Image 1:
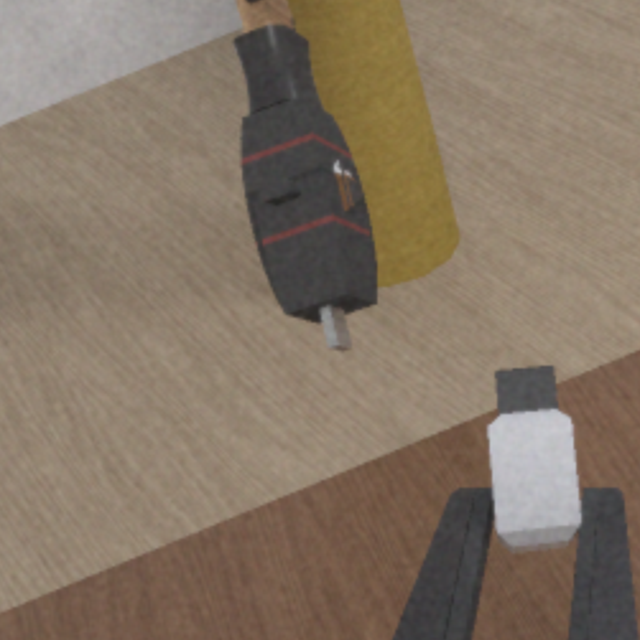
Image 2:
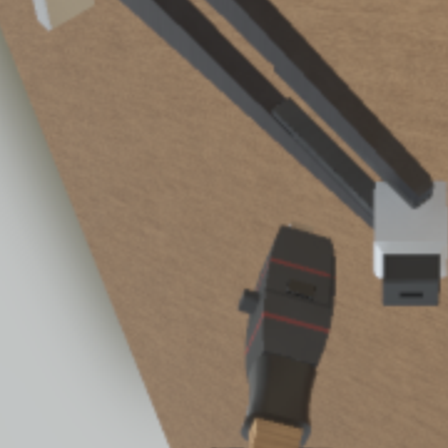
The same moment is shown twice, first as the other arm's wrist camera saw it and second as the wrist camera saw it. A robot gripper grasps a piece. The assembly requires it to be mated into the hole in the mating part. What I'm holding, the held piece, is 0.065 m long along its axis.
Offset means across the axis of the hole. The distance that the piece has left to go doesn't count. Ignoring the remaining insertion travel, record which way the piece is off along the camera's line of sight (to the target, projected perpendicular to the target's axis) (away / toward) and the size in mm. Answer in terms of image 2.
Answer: Toward, 21.8 mm
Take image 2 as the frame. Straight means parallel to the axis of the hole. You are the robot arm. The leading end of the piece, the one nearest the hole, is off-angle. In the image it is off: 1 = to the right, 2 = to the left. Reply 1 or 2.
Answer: 1
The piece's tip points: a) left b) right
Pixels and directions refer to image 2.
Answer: b
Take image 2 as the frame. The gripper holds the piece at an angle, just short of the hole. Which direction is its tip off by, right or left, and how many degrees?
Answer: Right, 2 degrees
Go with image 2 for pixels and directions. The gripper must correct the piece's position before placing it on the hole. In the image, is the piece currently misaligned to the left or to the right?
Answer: To the left
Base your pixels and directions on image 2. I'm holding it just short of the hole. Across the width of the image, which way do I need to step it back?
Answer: To the right.
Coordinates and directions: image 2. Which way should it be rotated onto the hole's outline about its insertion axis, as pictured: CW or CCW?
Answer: CCW
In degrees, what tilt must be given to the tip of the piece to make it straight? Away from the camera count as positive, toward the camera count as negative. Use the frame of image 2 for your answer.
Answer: -9°
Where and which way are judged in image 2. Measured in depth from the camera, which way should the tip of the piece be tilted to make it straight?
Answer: Toward the camera
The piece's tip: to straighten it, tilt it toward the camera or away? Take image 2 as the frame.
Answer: Toward, by 9°.
